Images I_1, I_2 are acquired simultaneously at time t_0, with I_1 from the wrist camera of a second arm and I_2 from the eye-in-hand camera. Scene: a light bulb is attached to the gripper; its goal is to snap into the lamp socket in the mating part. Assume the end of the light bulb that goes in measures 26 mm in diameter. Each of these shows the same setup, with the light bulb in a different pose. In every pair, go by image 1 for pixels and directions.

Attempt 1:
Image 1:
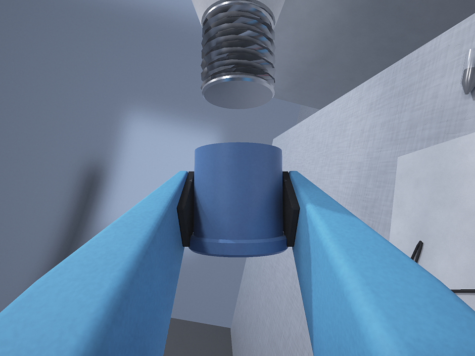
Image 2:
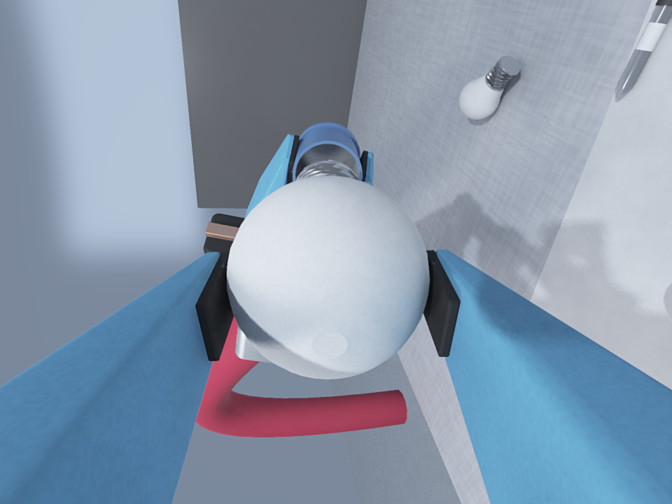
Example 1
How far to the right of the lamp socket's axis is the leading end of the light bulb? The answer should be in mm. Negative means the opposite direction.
0.0
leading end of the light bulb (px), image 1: (238, 96)

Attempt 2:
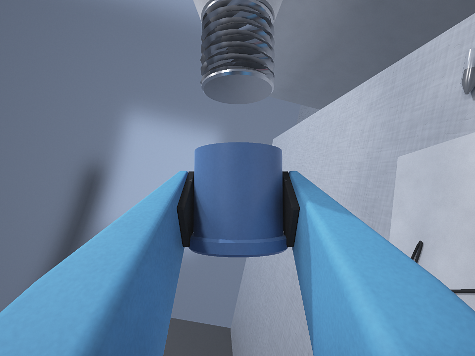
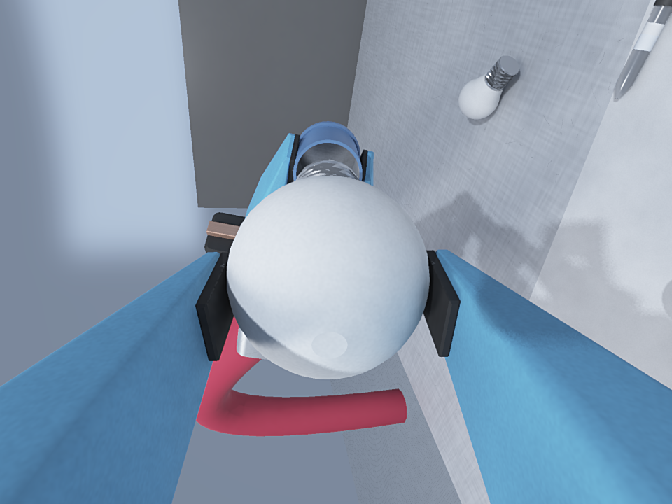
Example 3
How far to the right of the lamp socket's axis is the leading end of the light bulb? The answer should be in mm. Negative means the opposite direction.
-0.2
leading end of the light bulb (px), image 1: (237, 91)

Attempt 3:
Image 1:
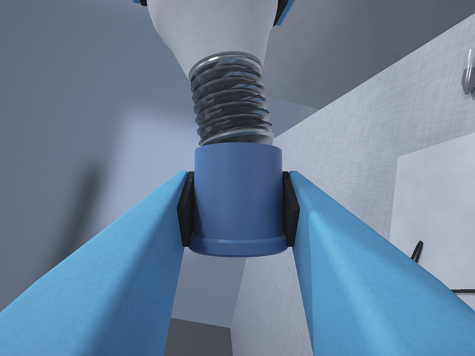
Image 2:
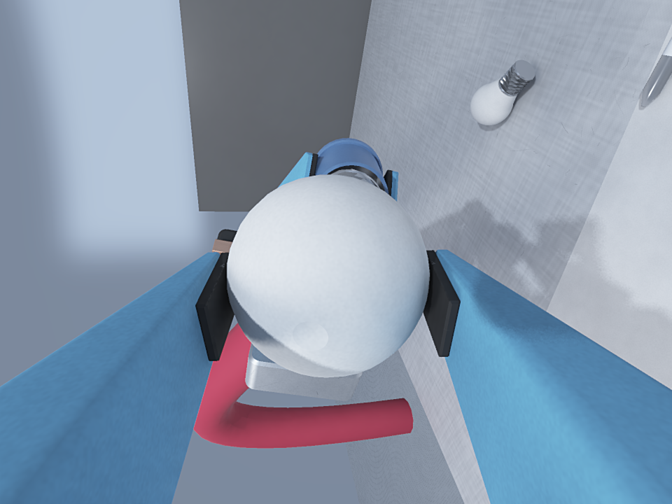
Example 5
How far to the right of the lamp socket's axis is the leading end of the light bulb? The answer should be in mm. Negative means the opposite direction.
-0.2
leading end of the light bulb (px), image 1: (237, 146)

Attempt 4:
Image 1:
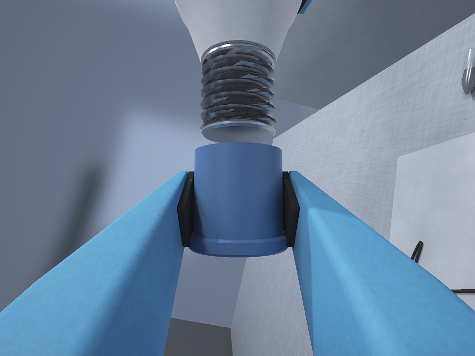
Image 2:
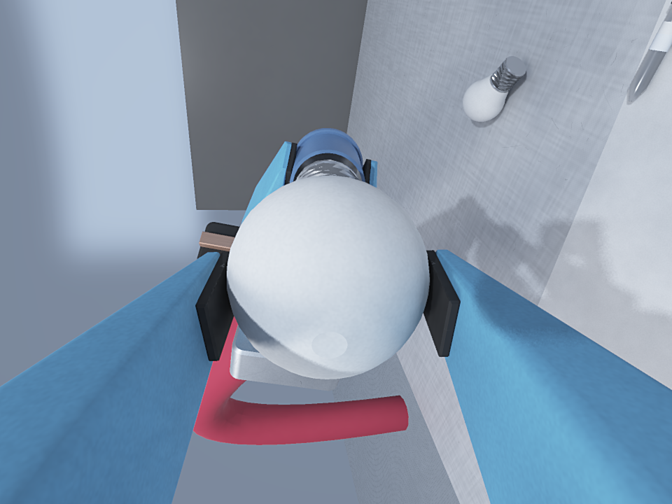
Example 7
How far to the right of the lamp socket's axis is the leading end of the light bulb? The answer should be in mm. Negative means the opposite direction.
0.0
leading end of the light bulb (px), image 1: (238, 136)
